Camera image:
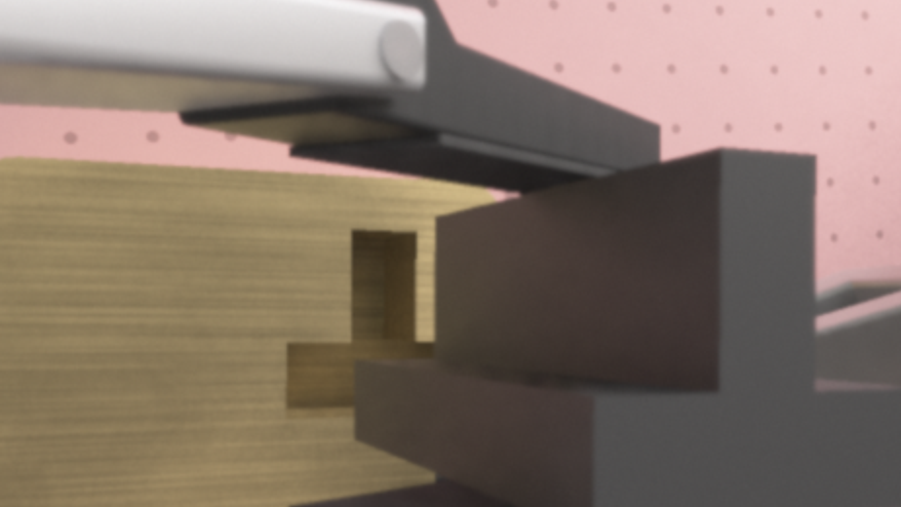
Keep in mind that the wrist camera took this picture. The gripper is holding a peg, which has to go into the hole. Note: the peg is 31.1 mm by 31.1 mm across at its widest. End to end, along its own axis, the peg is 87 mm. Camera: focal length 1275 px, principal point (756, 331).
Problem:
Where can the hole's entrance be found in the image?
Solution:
(384, 323)

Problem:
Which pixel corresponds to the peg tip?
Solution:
(466, 326)

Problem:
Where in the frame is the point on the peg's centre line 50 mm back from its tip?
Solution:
(599, 331)

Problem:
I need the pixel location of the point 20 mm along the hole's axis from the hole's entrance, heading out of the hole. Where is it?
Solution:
(412, 324)

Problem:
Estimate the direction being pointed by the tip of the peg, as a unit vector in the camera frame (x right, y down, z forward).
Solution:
[-0.49, -0.01, 0.87]

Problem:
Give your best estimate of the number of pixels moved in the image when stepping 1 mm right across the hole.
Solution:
5.6

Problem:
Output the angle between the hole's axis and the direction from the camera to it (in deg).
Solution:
13 degrees

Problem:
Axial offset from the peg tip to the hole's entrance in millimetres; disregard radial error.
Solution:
Can't tell exactly when looking along the axis: probably 50 to 75 mm. A look from the side would help.

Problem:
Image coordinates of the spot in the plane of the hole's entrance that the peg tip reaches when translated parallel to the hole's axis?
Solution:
(378, 323)

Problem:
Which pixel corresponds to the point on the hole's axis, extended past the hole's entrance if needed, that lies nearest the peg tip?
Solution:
(473, 326)

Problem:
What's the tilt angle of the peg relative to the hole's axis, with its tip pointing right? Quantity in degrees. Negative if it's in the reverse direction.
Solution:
0

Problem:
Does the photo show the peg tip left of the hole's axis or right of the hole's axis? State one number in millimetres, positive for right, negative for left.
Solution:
-1.0

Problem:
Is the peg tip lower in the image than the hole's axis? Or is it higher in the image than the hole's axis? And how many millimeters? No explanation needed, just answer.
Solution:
0.0 mm

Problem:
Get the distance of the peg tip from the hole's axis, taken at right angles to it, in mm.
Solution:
1.0 mm
